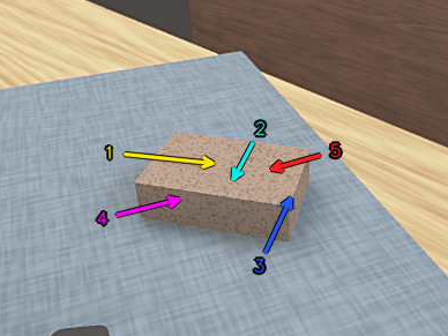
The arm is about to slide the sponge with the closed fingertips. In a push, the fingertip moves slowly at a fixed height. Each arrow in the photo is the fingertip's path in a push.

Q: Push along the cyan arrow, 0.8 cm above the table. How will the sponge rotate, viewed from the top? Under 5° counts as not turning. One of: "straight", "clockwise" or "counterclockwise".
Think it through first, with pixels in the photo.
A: The push goes from (252, 143) to (233, 178).
In the photo, it goes mostly down.
The center of mass is at (227, 182). Projected to the push's height, it's at (227, 189).
The push's line passes through the center of mass.
Pushing down, through the center of mass, slides it with almost no turn.
Answer: straight
